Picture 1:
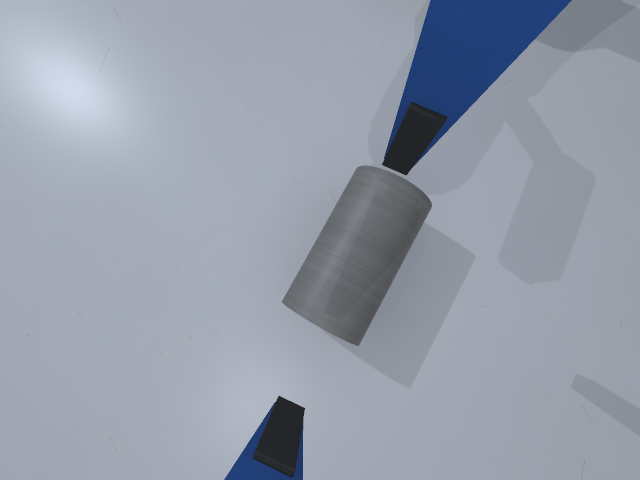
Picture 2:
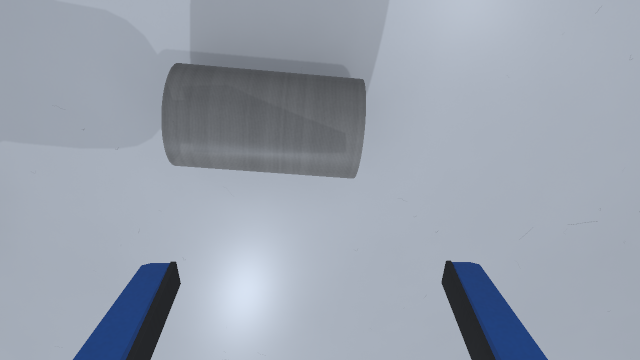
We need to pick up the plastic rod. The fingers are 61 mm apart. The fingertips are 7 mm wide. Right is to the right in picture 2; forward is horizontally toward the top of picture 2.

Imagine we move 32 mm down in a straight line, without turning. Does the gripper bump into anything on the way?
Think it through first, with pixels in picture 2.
Path of the gripper's tip: (311, 271) to (312, 198)
Height above the table: 104 mm to 72 mm
Nothing is in the way.
Answer: No
